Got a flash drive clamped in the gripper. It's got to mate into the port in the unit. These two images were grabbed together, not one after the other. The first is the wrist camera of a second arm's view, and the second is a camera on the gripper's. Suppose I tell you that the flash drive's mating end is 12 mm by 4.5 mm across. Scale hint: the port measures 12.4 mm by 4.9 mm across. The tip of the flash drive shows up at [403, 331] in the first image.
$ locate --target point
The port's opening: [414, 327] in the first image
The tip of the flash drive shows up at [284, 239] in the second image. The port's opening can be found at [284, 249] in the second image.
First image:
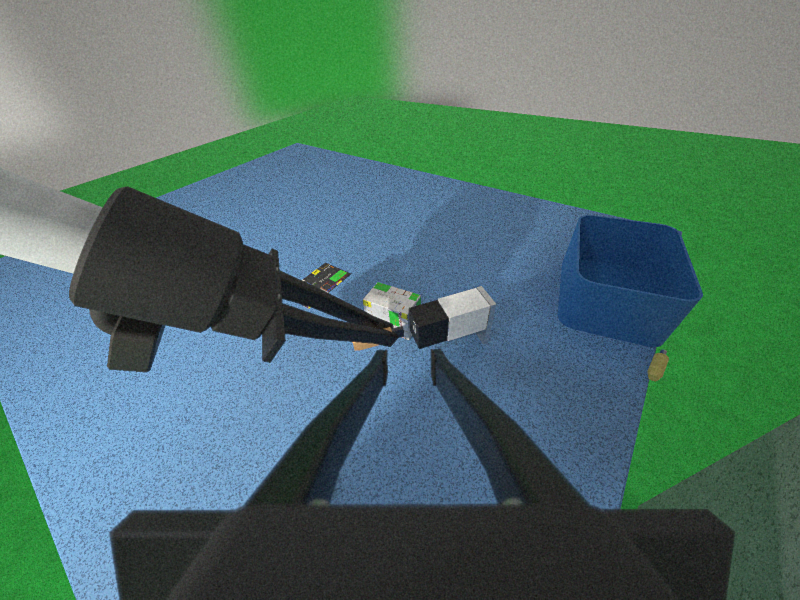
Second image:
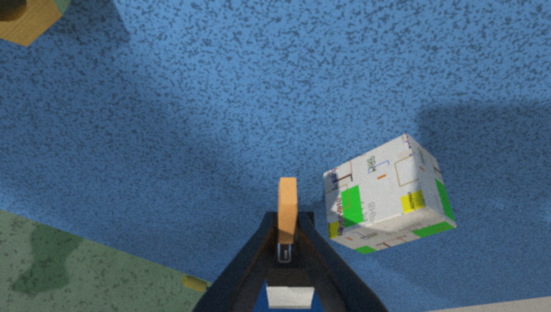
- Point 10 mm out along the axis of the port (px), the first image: [405, 330]
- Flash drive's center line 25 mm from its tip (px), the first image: [379, 337]
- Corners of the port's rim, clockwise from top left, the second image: [279, 239], [288, 239], [288, 260], [279, 260]
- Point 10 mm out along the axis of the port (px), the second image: [284, 242]
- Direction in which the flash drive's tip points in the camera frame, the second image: [-0.01, 0.58, 0.81]
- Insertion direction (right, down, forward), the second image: [0.03, 0.58, 0.81]
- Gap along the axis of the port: 12.0 mm
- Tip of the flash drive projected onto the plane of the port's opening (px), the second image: [284, 247]
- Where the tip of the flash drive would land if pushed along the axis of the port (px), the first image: [414, 327]
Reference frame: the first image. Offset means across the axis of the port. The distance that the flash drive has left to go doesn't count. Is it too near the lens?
No
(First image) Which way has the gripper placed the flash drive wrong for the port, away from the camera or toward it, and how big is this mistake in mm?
Away from the camera, 0.9 mm.
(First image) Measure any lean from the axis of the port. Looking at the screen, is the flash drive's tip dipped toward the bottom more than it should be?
Yes
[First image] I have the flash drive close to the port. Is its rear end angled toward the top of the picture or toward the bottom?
Top
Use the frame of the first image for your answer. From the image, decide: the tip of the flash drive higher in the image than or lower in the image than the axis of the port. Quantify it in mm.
0.5 mm lower
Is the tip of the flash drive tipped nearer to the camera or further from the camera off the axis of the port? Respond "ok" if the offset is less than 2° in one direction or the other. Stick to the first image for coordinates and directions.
ok
